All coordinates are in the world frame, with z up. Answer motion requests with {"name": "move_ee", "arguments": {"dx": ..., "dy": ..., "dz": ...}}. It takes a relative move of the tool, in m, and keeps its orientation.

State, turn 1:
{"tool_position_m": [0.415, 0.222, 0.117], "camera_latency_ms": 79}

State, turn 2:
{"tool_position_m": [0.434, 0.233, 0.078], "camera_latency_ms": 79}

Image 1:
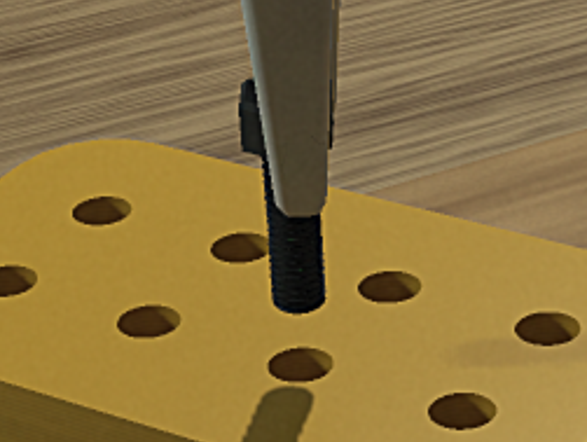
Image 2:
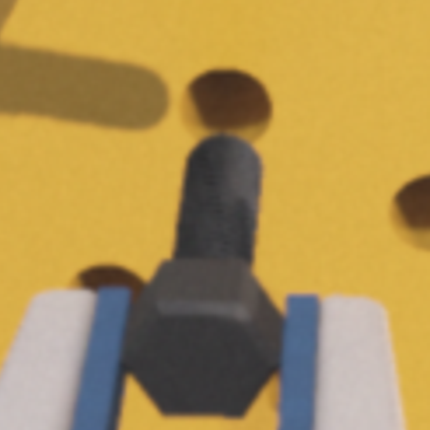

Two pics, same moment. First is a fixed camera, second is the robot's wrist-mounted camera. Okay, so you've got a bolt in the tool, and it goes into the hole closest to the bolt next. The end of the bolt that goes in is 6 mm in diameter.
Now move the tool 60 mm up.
{"name": "move_ee", "arguments": {"dx": 0.000, "dy": 0.000, "dz": 0.060}}

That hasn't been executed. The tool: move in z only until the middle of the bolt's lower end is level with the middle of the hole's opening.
{"name": "move_ee", "arguments": {"dx": 0.000, "dy": 0.000, "dz": -0.008}}

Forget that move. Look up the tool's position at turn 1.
[0.415, 0.222, 0.117]

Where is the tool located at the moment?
[0.434, 0.233, 0.078]
